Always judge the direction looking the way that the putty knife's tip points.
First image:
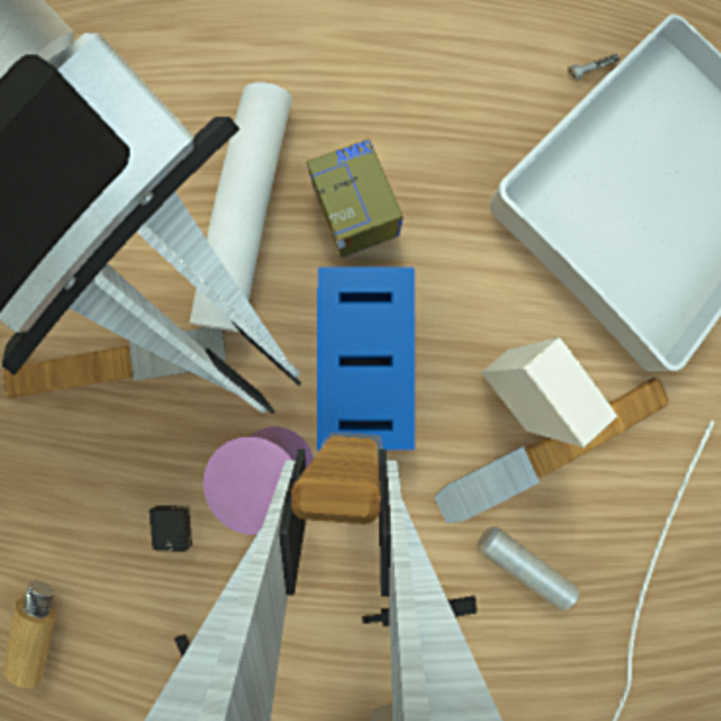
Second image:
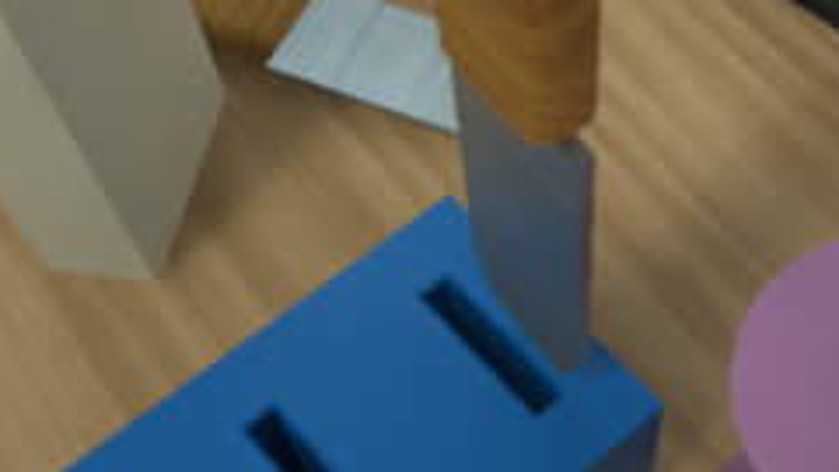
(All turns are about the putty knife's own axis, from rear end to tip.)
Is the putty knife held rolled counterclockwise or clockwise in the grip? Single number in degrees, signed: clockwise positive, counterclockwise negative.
+4
